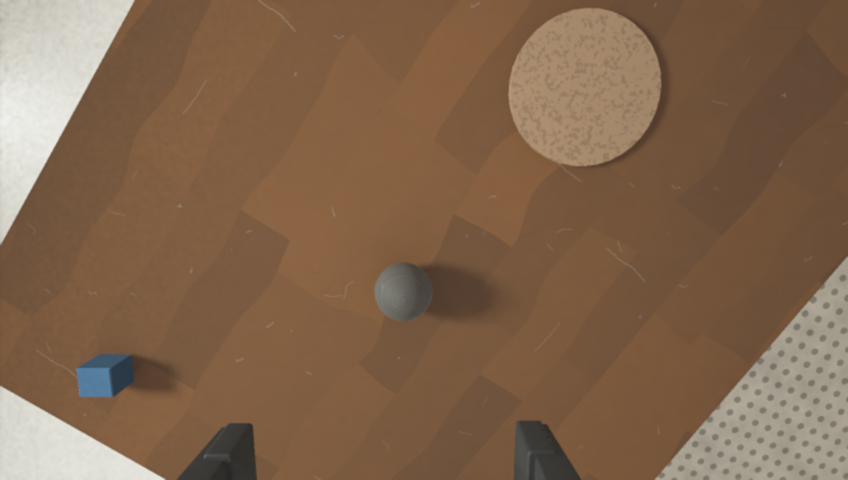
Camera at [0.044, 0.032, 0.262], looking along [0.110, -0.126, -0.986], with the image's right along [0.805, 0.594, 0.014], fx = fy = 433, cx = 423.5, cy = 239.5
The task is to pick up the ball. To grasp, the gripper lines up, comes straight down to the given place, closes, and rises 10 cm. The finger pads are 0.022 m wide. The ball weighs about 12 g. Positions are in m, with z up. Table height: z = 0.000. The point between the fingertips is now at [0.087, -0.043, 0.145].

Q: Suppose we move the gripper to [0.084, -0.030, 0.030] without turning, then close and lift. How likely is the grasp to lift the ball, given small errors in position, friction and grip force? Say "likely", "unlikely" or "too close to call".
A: unlikely

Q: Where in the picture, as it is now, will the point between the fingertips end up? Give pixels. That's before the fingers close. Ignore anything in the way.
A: [409, 301]

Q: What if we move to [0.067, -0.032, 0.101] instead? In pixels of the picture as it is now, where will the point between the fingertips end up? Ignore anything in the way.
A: [367, 337]

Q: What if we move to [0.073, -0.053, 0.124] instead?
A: [340, 418]

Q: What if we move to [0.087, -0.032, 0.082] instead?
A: [410, 345]
